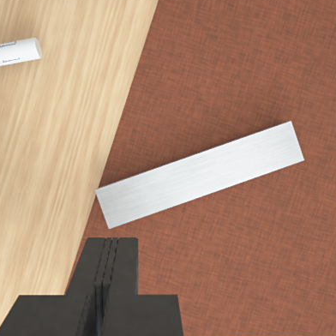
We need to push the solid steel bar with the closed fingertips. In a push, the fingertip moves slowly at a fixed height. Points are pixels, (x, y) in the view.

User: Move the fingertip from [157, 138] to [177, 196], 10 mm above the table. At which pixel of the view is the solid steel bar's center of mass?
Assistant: [198, 174]

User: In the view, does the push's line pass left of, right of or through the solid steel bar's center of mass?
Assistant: Left of it

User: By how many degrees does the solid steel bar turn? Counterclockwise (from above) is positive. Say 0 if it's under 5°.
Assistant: 26
